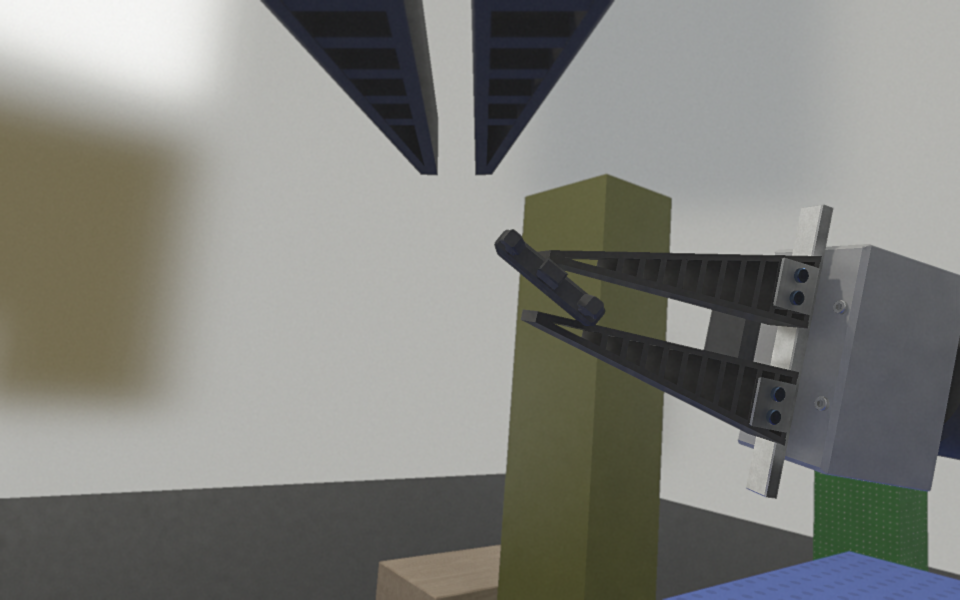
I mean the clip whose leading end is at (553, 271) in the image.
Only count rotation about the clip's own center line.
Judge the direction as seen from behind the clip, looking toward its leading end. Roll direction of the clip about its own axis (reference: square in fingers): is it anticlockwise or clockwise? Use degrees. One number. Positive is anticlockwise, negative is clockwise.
28
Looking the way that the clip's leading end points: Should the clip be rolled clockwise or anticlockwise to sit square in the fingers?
clockwise
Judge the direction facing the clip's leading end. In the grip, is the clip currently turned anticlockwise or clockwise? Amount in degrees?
28° clockwise
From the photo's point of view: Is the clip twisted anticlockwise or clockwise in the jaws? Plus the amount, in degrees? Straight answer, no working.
28° clockwise
